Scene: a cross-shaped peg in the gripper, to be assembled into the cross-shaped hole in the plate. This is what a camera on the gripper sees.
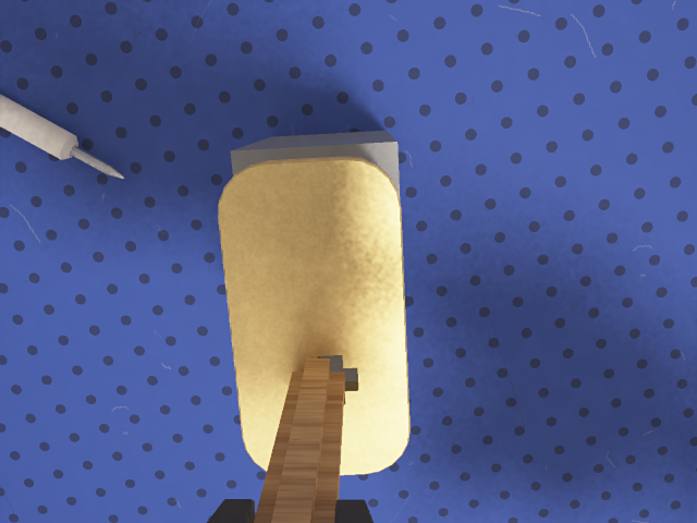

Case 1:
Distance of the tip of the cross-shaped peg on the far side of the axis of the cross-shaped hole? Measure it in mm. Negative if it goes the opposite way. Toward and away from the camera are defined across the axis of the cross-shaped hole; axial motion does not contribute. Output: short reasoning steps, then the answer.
Tip at (318, 382), cross-shaped hole at (331, 380)
Gap along the axis ≈ 0.2 mm
Pushed straight in, it lands at (318, 382)
Its miss has a component of 3.2 px to the far side
Scale that way ≈ 4.23 px/mm
Offset = 3.2 / 4.23 = 0.8 mm
Answer: 0.8
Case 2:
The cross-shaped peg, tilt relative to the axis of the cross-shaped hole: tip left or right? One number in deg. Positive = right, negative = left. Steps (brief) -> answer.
Tip at (318, 382)
30 mm back along its center line: (307, 458)
If it were straight, that would be at (307, 458)
The difference has a component of 0.0 px left
At about 5.85 px/mm, that's 0.0 / 5.85 = 0.0 mm
Its back end leans asin(0.0 / 30) = 0° that way
Answer: 0
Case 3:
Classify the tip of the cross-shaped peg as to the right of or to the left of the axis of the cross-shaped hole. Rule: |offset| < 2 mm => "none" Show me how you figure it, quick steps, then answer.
Tip at (318, 382), cross-shaped hole at (331, 380)
Gap along the axis ≈ 0.2 mm
Pushed straight in, it lands at (318, 382)
Its miss has a component of 12.6 px left
Scale that way ≈ 4.58 px/mm
Offset = 12.6 / 4.58 = 2.8 mm
Answer: Left
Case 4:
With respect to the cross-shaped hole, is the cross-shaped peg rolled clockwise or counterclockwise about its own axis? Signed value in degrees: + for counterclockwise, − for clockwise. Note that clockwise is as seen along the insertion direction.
-4
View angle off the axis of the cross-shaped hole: 25 deg
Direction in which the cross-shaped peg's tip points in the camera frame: [0.00, -0.23, 0.97]
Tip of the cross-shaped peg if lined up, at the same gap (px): (331, 380)
